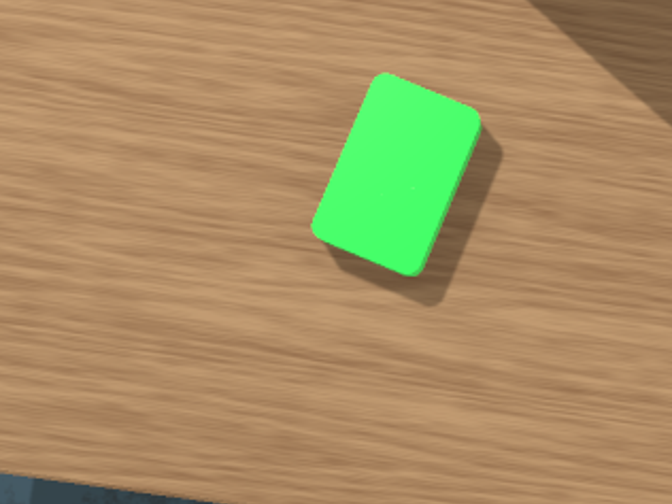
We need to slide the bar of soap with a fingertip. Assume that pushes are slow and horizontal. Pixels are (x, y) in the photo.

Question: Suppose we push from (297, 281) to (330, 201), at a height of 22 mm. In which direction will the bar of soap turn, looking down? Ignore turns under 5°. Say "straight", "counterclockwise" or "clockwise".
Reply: clockwise
